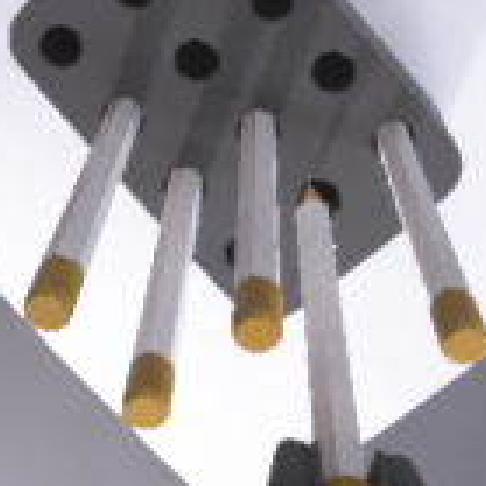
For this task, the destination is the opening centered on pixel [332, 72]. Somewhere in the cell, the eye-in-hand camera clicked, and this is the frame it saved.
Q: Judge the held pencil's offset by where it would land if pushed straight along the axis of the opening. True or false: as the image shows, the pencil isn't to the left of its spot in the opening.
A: False
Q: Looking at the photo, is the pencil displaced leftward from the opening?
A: Yes
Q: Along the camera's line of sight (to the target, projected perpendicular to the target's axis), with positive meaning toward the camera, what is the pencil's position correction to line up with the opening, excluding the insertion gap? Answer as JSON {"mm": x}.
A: {"mm": 26.0}
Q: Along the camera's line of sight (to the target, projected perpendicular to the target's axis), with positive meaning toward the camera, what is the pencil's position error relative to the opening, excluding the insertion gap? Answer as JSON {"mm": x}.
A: {"mm": -26.0}
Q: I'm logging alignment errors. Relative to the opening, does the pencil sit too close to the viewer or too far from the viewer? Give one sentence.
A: It sits too far from the viewer.
